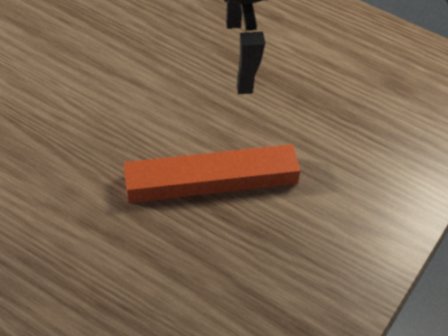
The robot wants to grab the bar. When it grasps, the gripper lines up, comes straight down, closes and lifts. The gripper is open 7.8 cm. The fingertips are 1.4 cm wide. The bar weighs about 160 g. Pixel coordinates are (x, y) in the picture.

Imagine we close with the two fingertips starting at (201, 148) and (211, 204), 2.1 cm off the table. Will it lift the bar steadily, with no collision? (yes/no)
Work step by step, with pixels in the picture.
Way in: clear.
The fingers overlap it by 0.3 cm from their tips.
Width at the pads: 3.8 cm
Once gripped, the pads press on it head-on.
Weight: about 160 g
Center of mass: (211, 173), 0.8 cm horizontally from the middle of where it's gripped
The pads can hold that.
Answer: yes
